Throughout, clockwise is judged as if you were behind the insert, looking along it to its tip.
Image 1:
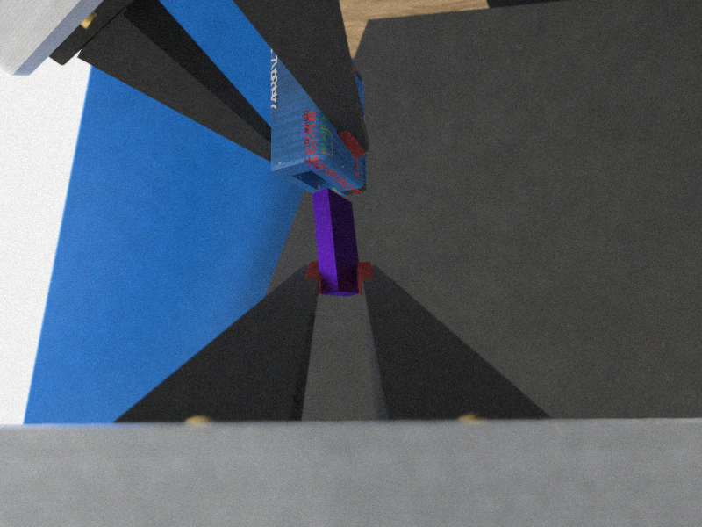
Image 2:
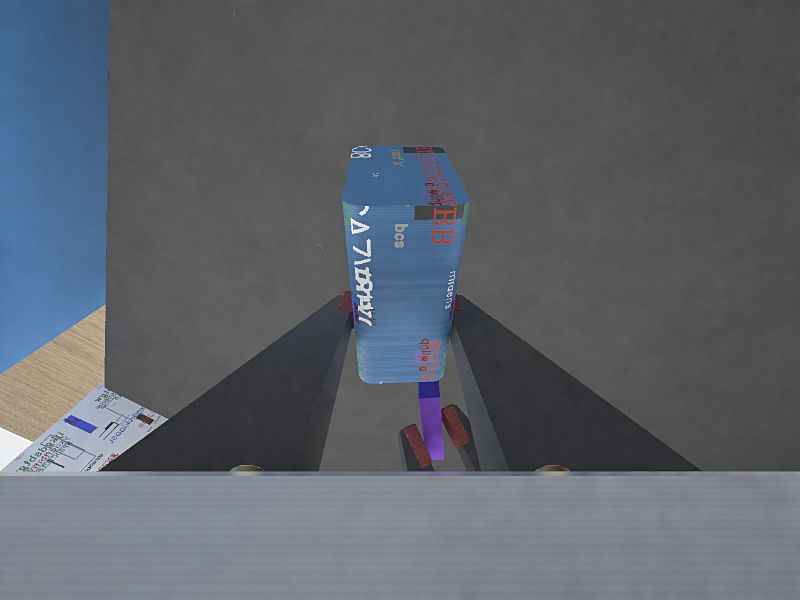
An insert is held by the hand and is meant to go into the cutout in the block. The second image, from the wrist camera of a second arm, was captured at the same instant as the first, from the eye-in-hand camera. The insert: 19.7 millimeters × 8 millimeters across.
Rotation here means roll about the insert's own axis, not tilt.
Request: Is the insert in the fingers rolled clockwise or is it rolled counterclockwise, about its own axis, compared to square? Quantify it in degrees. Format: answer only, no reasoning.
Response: counterclockwise, 32°
